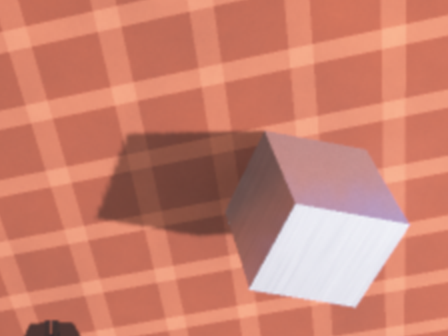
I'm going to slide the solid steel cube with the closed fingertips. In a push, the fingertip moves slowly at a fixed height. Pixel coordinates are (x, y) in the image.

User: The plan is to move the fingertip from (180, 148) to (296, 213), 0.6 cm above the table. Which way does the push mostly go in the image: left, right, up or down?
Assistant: right

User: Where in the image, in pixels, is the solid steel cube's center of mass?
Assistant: (309, 217)

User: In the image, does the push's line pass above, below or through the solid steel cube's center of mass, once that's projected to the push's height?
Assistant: Below it

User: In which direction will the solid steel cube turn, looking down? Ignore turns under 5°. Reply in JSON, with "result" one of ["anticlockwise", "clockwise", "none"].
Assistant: {"result": "anticlockwise"}
